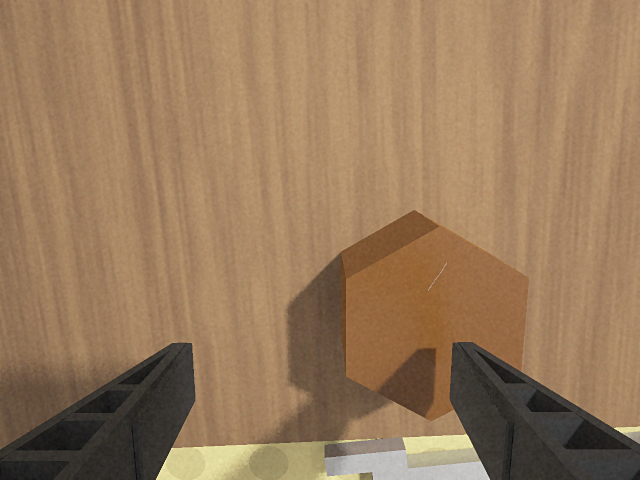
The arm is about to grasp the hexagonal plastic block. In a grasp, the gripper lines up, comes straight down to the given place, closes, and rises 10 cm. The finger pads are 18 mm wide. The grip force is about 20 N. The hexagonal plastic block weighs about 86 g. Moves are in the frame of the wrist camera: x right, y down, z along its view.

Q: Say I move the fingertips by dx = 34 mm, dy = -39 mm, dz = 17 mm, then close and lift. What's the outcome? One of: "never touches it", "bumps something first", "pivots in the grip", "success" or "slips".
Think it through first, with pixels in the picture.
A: Open fingertips: (315, 233) and (541, 232)
Their height above the table: 25 mm
Way in: clear.
The fingers overlap it by 12 mm from their tips.
They meet a corner or a slope.
That's too steep for friction to hold.
Answer: slips

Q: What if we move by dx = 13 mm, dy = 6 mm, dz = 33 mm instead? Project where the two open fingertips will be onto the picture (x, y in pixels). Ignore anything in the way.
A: (255, 361) and (458, 360)

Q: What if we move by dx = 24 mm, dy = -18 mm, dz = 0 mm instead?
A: (278, 309) and (534, 308)

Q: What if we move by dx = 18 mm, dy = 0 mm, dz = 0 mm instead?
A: (258, 371) and (514, 371)

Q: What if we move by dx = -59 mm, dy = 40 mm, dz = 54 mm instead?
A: (84, 433) and (264, 432)

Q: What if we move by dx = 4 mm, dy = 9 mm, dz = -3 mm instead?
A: (205, 405) and (466, 404)

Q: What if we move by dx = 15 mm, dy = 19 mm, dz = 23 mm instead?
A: (257, 408) and (475, 408)
